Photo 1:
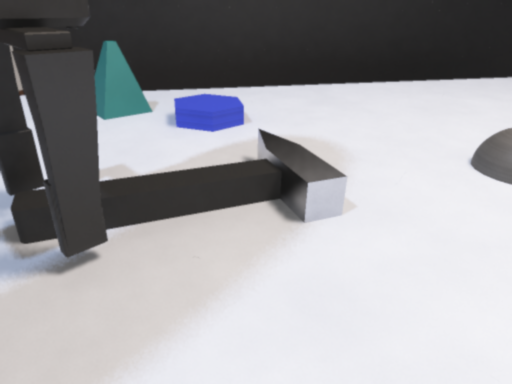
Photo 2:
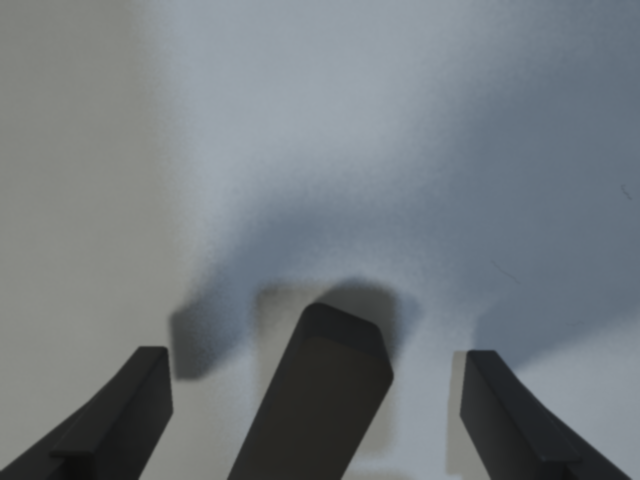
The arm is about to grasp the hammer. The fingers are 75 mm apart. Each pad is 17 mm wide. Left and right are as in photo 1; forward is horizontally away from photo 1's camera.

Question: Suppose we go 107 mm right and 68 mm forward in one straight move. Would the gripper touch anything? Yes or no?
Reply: Yes
